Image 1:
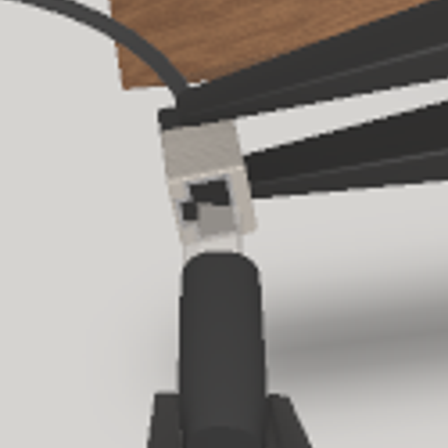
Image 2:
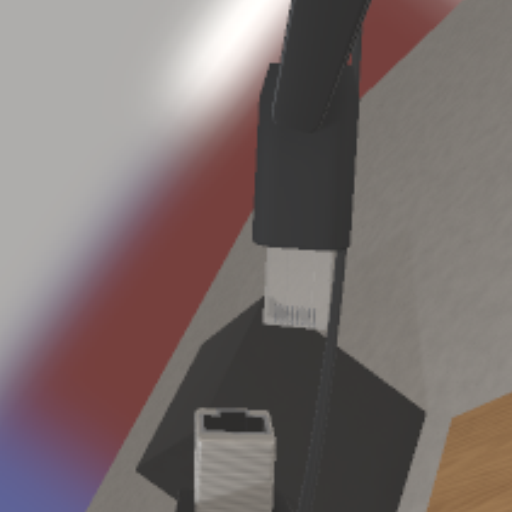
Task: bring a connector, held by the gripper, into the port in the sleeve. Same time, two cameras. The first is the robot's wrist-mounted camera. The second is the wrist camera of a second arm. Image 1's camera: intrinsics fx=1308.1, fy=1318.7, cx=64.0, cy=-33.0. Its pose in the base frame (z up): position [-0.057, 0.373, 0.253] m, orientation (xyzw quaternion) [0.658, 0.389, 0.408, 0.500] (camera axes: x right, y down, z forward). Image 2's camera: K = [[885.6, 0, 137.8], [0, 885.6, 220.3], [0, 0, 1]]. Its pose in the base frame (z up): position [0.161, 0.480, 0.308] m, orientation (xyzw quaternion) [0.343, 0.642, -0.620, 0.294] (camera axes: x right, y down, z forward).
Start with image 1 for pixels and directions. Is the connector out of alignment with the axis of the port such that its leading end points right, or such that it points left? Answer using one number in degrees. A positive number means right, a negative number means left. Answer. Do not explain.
+6
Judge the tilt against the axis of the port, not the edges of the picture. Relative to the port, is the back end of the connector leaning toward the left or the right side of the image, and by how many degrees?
Toward the left side, 6 degrees
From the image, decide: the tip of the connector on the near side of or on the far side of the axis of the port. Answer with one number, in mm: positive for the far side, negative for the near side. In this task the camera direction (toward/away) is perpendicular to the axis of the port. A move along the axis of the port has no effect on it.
-10.8
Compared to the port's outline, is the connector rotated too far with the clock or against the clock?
with
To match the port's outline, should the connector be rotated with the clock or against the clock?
against
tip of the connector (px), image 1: [218, 233]
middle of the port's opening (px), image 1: [213, 208]
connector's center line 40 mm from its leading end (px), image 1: [221, 421]
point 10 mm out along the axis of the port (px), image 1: [219, 243]
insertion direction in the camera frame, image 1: [-0.01, -0.44, 0.90]
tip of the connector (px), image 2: [295, 323]
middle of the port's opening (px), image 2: [234, 423]
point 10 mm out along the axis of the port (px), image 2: [236, 376]
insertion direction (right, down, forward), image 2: [-0.01, 0.97, 0.23]
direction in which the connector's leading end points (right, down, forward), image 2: [-0.03, 0.99, 0.13]
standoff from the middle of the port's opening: 21.1 mm
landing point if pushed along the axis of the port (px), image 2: [290, 426]
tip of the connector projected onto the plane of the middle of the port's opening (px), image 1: [203, 158]
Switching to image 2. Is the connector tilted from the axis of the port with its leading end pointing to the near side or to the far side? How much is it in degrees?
near side, 6°
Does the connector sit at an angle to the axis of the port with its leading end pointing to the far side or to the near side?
near side
